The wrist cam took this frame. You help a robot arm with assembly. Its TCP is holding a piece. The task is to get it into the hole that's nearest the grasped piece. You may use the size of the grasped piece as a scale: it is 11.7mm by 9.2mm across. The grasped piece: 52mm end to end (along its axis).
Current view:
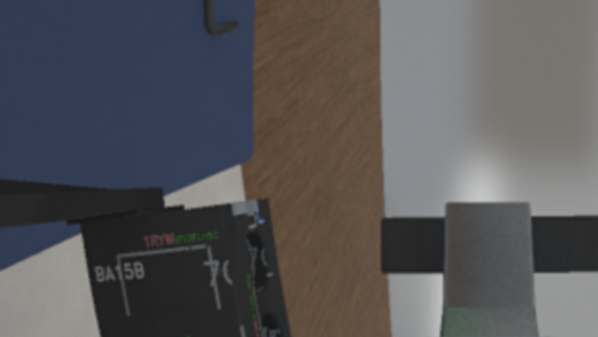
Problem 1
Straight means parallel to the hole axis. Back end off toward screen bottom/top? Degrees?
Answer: Toward screen bottom, 7°
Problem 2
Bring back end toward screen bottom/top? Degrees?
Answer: Toward screen top, 7°
